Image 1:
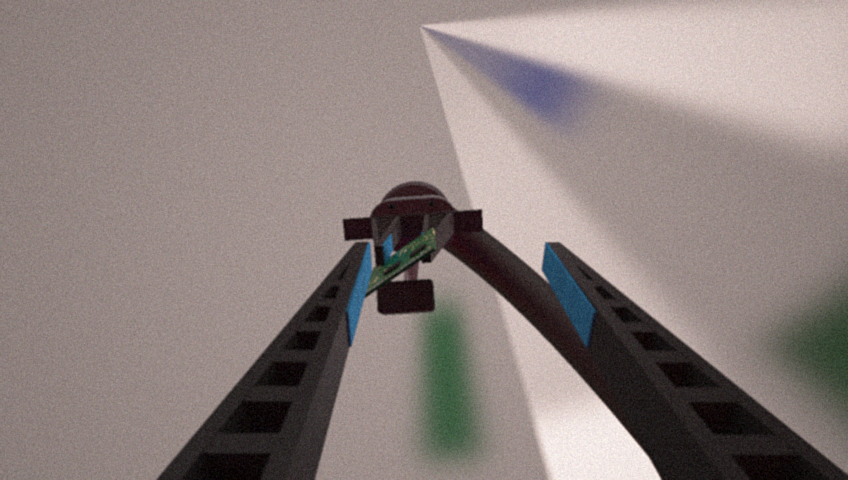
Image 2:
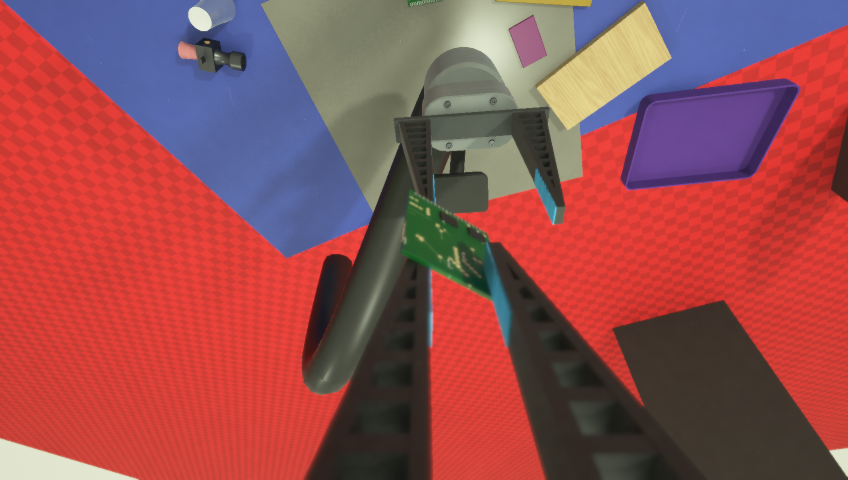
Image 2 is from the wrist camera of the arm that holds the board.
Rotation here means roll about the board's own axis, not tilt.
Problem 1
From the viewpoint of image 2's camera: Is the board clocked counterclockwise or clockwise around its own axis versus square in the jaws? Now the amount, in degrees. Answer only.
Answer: Clockwise, 30.5 deg
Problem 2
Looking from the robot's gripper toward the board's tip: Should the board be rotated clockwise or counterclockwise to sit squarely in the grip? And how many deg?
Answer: Counterclockwise, 30.5 deg
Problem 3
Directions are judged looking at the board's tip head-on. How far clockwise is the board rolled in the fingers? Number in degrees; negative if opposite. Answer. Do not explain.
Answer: -30.5
